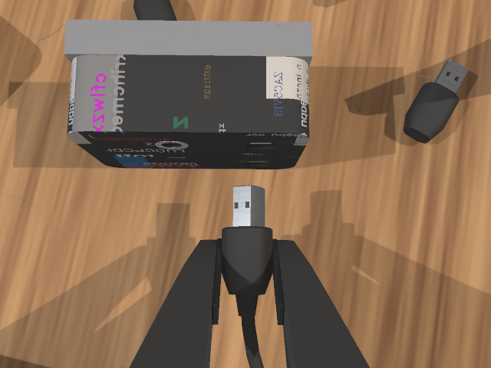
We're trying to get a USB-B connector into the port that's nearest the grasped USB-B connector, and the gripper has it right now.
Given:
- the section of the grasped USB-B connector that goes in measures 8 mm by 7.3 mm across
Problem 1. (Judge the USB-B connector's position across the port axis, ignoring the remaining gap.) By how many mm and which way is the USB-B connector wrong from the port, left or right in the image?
4 mm left
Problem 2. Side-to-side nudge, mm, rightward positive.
4 mm
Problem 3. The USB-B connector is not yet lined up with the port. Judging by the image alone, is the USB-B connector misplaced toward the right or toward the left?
Toward the left
